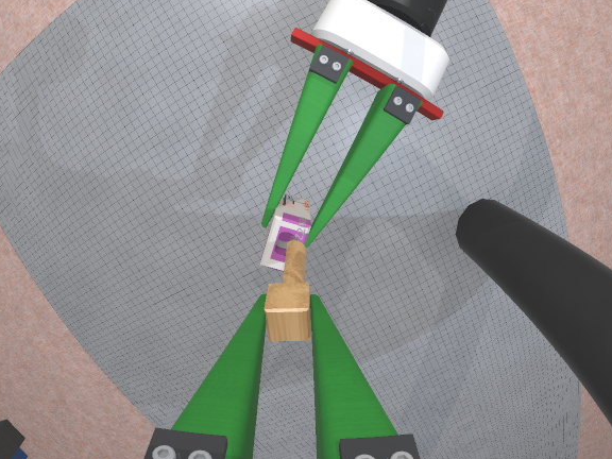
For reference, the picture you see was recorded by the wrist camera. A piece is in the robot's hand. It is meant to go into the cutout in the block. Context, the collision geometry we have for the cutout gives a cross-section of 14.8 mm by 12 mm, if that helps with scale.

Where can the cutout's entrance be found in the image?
(284, 244)

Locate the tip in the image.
(294, 250)

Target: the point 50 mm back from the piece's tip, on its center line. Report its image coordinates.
(290, 304)

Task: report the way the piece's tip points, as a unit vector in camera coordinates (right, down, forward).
[0.05, -0.40, 0.92]

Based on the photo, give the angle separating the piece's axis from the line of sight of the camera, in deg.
29°

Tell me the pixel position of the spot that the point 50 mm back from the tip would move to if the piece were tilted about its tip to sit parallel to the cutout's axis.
(294, 295)

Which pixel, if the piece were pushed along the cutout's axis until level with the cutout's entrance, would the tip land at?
(294, 247)

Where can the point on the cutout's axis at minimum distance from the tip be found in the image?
(284, 246)

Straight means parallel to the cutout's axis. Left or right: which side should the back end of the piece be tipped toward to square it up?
Right

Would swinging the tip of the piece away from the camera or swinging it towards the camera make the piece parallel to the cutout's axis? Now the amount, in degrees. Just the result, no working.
Away, 6°

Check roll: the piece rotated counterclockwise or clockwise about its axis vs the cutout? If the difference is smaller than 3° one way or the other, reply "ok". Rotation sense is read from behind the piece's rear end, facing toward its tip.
Counterclockwise

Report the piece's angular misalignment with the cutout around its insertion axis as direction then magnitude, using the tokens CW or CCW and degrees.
CCW 21

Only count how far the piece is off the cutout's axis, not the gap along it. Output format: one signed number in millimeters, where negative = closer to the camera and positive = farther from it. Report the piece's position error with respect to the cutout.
2
